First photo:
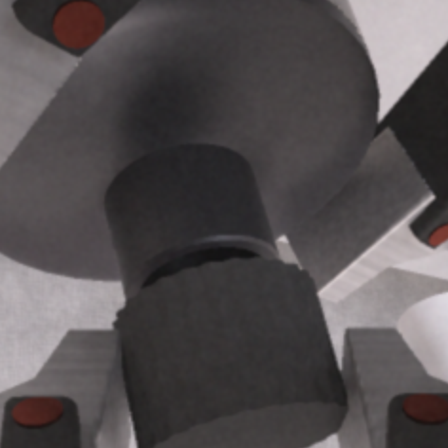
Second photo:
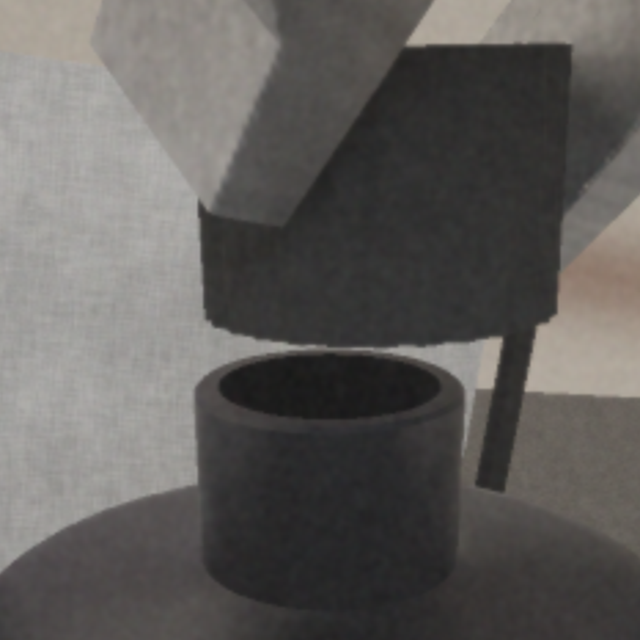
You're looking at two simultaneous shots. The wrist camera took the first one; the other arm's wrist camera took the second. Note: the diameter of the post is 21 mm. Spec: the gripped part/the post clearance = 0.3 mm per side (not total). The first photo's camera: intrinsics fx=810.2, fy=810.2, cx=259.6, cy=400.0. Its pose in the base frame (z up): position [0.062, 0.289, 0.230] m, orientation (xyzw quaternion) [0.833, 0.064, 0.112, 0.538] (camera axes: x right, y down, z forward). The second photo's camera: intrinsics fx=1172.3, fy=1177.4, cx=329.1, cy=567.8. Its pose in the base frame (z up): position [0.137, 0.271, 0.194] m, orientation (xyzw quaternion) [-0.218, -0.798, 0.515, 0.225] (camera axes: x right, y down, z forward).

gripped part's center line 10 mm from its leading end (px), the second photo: (379, 162)
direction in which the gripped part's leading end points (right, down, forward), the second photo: [0.02, 0.92, 0.39]
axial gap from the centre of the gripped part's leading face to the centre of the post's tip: 0.007 m
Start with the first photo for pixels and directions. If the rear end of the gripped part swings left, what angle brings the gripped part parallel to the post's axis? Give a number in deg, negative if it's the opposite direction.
-1
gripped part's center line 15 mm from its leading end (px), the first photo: (243, 425)
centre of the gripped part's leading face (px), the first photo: (215, 310)
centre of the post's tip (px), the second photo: (329, 383)
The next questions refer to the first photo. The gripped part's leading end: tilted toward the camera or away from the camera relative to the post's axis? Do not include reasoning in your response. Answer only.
toward
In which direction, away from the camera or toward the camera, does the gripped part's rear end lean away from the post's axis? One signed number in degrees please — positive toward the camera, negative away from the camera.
-2
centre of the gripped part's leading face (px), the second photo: (379, 309)
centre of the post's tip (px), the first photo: (204, 284)
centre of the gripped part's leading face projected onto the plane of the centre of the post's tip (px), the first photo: (202, 265)
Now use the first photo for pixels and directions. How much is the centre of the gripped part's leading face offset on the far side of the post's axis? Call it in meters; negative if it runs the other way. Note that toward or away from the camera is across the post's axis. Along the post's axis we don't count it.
-0.005
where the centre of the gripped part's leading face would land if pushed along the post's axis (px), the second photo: (377, 396)
